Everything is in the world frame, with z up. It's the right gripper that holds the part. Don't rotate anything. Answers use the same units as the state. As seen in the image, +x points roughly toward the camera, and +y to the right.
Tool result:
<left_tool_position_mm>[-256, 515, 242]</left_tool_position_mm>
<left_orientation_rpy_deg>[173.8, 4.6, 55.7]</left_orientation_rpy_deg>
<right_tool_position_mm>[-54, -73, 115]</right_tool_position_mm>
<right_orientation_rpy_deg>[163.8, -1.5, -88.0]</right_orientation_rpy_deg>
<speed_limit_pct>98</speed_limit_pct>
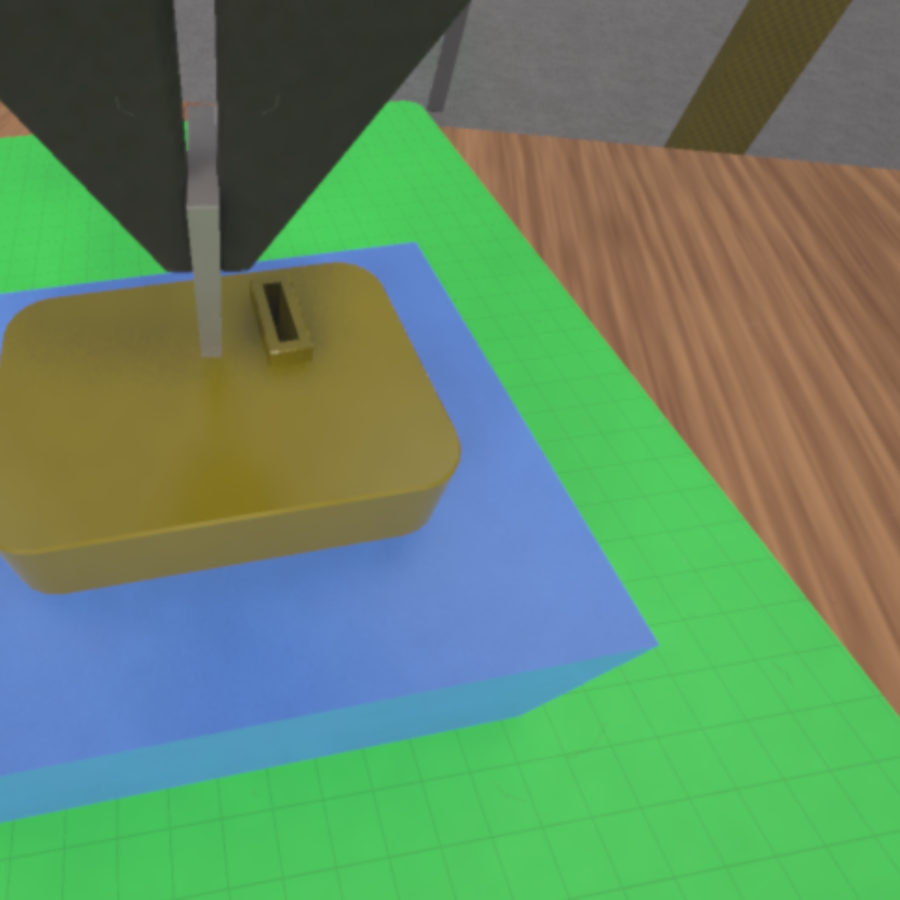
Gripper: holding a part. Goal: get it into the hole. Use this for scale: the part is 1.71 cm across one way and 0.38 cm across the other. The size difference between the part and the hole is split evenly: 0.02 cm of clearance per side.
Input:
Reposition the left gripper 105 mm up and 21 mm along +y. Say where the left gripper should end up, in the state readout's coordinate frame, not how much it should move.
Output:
[-256, 536, 347]
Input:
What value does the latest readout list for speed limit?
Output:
98%
